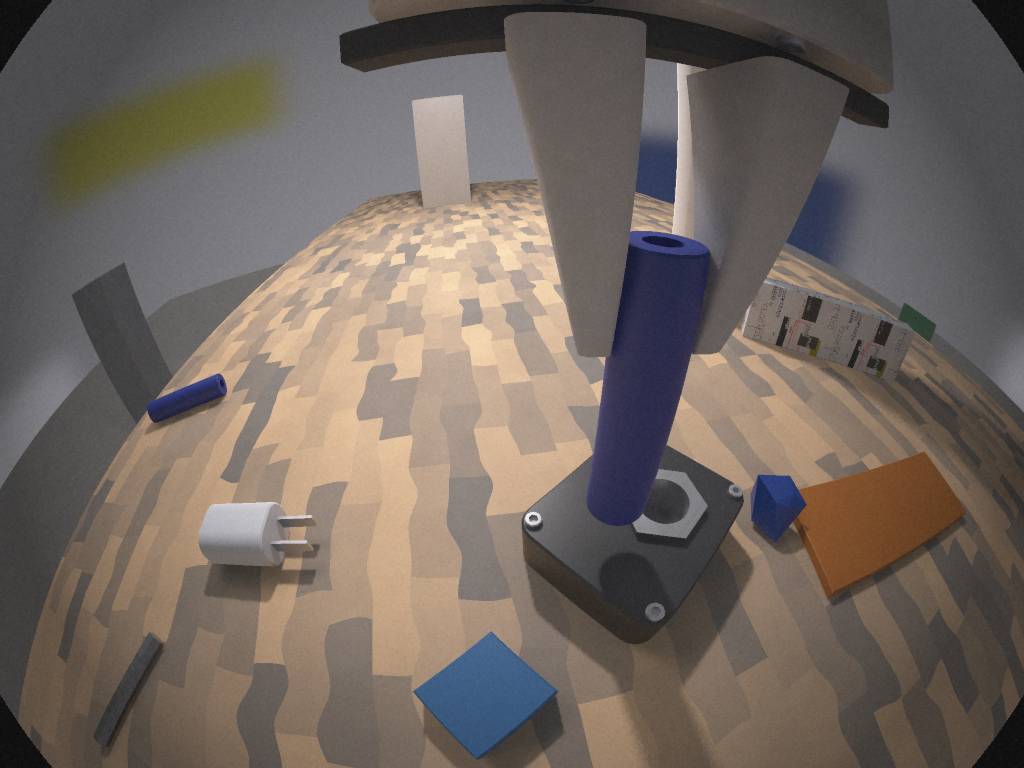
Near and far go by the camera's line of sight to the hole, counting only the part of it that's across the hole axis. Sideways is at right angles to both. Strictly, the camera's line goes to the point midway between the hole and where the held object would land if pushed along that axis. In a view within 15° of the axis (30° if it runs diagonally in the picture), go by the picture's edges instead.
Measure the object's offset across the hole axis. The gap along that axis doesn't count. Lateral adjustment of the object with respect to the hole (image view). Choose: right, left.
Right

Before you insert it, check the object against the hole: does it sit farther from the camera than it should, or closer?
Closer

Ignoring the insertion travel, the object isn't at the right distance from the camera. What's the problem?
It's too close to the camera.
